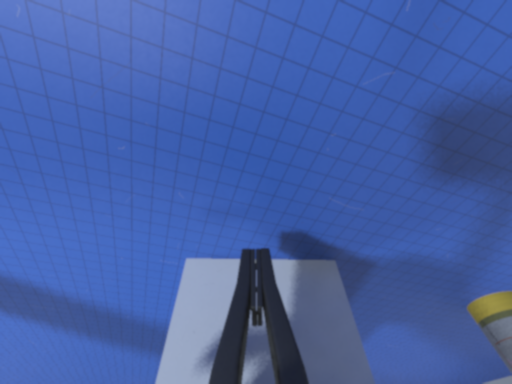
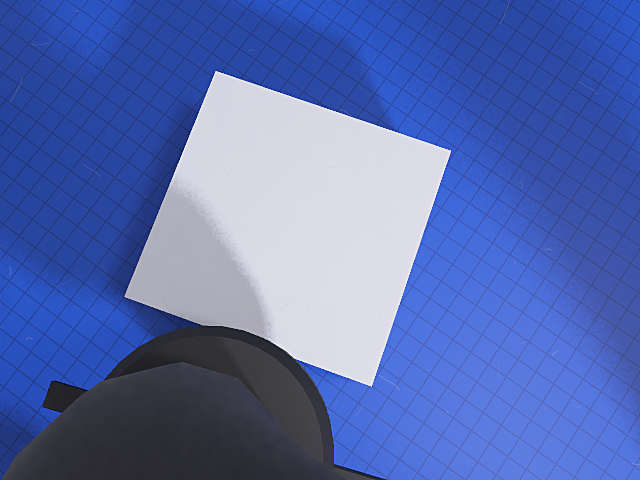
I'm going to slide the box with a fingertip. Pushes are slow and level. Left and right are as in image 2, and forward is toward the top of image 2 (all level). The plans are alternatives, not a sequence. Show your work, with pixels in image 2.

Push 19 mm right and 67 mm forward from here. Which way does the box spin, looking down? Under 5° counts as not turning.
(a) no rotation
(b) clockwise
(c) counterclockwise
Center of mass: (293, 237)
Path: (241, 426) to (283, 287)
Looking along the push, its line passes 1 mm right of the center of mass.
That leaves almost no lever to turn it.
Answer: a

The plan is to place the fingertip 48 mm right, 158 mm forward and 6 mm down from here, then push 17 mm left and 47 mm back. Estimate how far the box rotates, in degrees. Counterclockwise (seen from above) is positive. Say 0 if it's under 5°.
Center of mass: (293, 237)
Path: (340, 115) to (308, 202)
Looking along the push, its line passes 1 mm right of the center of mass.
That leaves almost no lever to turn it.
Answer: 0

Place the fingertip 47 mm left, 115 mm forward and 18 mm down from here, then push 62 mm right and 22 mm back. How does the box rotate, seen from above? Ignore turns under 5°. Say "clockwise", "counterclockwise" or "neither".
Center of mass: (293, 237)
Path: (160, 200) to (276, 241)
Looking along the push, its line passes 1 mm right of the center of mass.
That leaves almost no lever to turn it.
Answer: neither
